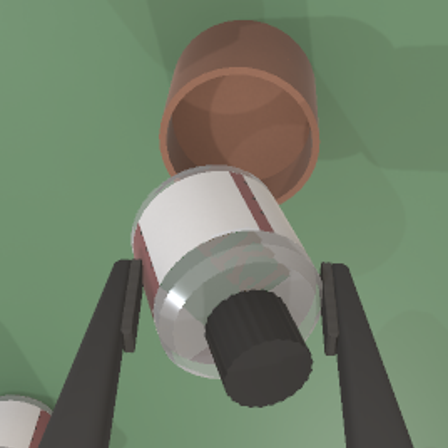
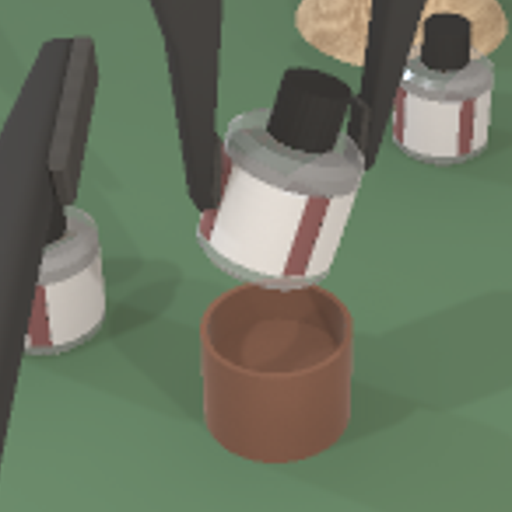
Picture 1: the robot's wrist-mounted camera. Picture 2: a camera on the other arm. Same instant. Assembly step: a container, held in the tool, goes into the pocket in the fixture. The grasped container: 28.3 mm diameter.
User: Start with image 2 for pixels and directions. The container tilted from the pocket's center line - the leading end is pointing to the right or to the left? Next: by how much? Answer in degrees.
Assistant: 17° left
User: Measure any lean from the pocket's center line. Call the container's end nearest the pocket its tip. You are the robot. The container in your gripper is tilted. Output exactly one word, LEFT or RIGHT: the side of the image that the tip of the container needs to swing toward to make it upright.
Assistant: RIGHT
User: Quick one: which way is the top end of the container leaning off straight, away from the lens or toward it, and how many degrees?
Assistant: Away from the lens, 8°
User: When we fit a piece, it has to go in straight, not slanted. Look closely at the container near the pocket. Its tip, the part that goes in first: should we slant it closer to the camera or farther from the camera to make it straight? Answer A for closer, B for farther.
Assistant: B
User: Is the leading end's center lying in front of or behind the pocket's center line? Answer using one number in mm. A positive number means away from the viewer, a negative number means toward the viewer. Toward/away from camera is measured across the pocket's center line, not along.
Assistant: -6.3
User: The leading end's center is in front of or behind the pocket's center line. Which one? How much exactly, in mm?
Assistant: 6.3 mm in front
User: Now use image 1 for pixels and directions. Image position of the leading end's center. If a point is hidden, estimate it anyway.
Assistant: (203, 226)
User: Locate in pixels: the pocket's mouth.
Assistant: (239, 145)
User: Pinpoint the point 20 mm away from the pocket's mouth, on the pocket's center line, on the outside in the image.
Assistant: (234, 196)
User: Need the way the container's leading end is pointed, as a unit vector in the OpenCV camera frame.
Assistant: [-0.29, -0.64, 0.71]
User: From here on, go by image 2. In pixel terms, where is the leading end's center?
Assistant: (260, 257)
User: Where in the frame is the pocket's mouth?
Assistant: (277, 326)
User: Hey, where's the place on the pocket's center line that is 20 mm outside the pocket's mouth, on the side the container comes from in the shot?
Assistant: (276, 254)
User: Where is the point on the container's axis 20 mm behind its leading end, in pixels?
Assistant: (288, 174)
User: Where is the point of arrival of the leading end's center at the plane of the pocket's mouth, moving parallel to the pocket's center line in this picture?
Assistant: (262, 345)
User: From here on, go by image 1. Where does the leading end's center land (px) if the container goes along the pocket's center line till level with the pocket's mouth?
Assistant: (212, 162)
